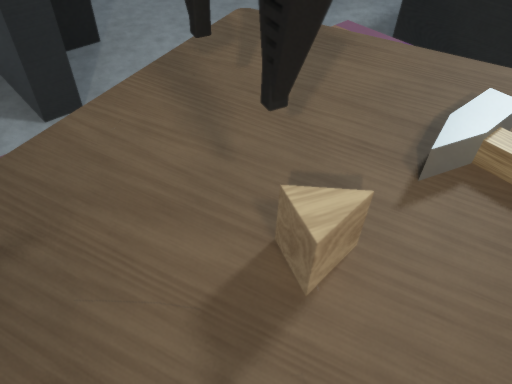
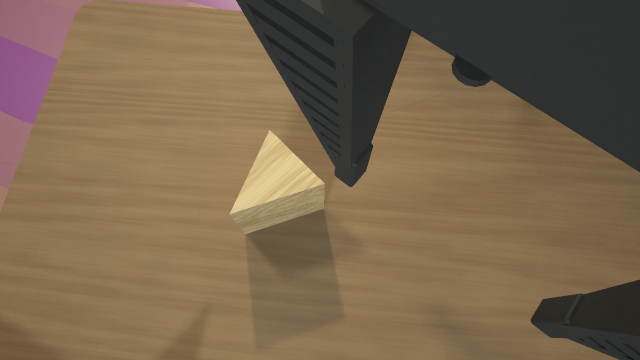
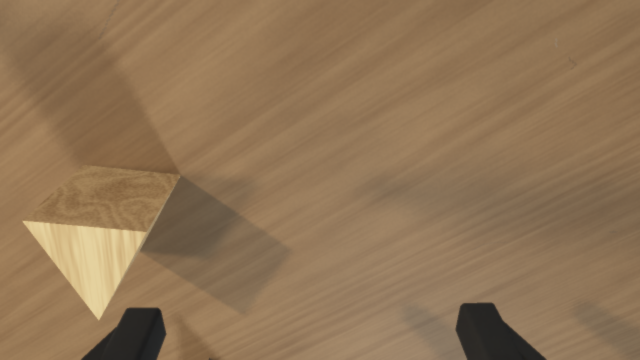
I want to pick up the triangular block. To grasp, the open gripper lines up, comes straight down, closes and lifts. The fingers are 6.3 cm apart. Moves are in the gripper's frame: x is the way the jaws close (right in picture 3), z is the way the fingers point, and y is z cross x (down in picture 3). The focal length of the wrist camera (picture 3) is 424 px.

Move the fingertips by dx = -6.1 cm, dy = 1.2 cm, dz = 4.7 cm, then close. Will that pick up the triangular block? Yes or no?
Yes

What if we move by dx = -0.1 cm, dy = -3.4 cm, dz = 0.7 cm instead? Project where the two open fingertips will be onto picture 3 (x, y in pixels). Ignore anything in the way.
[141, 164] and [467, 162]
